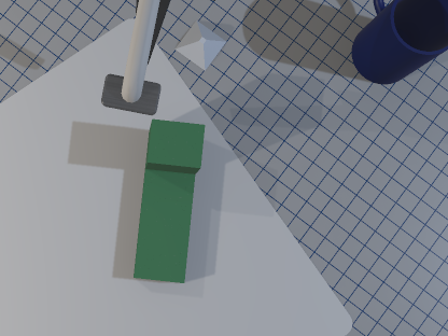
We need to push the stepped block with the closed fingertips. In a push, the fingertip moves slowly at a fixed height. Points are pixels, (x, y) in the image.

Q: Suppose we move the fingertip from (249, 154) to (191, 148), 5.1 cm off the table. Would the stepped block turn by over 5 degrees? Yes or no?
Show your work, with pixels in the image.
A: In the image, it goes mostly left.
The center of mass is at (169, 182). Projected to the push's height, it's at (171, 178).
The push's line passes above the center of mass.
Pushing left, above the center of mass, turns it counterclockwise.
Answer: Yes
